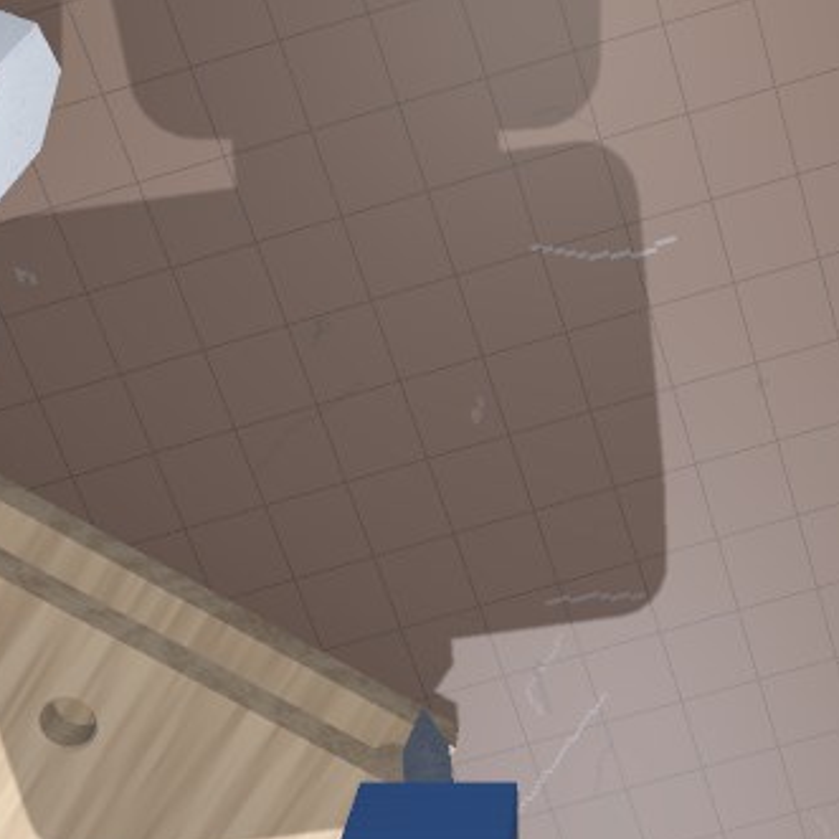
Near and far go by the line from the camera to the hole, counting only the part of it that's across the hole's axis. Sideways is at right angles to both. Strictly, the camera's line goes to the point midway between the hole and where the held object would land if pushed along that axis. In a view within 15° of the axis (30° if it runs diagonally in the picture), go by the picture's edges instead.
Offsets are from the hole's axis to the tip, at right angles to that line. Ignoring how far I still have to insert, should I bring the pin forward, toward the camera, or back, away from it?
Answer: I should bring it back.

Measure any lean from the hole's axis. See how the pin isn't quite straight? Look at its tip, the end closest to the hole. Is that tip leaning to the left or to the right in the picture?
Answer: Left

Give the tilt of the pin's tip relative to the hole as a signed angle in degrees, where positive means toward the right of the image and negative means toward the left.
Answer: -8°

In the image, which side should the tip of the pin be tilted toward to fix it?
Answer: Right

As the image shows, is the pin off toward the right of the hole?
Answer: Yes
